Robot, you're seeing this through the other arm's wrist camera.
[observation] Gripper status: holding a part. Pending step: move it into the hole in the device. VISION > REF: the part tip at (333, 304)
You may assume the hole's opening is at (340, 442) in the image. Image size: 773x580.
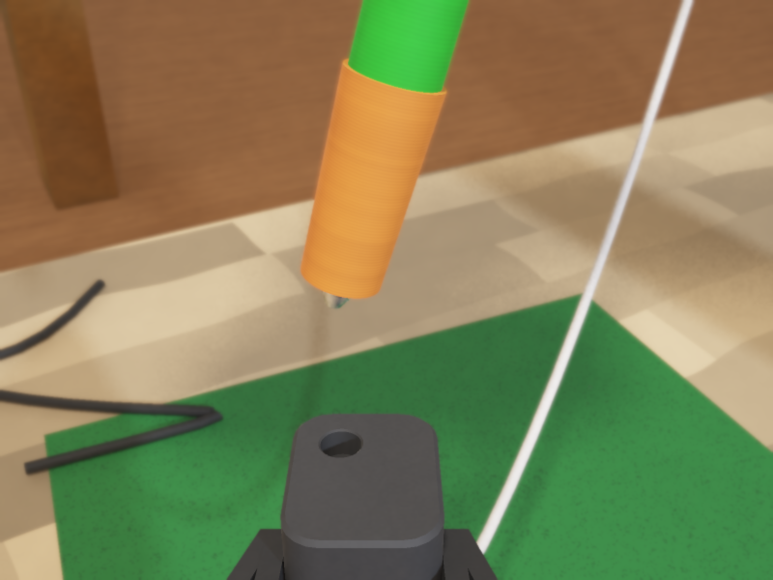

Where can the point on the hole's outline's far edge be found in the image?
(340, 430)
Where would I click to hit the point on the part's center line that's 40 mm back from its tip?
(403, 46)
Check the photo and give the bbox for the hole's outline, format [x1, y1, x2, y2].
[320, 430, 361, 456]
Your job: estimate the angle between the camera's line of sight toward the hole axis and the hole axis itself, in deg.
51 degrees
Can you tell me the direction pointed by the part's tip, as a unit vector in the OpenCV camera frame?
[-0.26, 0.86, 0.44]
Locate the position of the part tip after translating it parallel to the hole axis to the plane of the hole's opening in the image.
(337, 408)
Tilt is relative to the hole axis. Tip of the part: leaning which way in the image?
Left
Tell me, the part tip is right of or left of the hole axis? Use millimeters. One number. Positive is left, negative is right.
0
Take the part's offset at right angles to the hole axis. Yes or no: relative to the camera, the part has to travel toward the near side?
Yes
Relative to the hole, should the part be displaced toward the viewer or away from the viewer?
Toward the viewer
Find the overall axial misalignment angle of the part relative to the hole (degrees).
15 degrees
